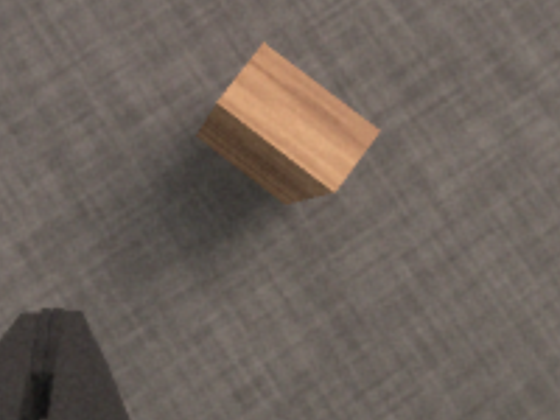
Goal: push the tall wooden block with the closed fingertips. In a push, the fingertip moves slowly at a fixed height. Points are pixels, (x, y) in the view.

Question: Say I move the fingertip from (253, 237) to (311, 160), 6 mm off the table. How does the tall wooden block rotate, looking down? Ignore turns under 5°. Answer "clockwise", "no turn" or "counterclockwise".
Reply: counterclockwise

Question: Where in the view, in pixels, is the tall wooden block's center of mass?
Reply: (275, 133)
